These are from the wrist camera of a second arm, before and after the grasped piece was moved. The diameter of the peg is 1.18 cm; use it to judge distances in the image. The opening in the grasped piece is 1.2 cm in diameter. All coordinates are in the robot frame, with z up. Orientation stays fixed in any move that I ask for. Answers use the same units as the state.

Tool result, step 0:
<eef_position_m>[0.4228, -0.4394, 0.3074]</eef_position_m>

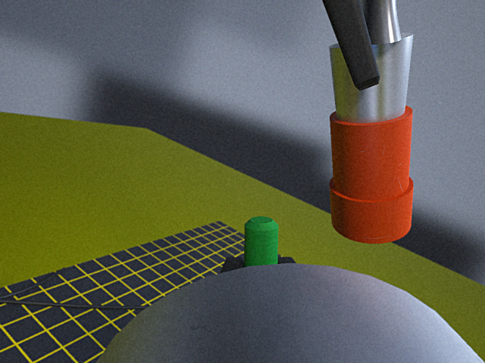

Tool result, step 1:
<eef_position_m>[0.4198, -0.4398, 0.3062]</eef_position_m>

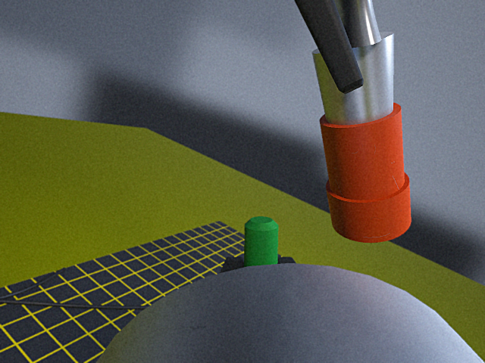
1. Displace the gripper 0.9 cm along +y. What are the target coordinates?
[0.4198, -0.4308, 0.3062]
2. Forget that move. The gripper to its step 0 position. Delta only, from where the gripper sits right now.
[0.0030, 0.0004, 0.0012]
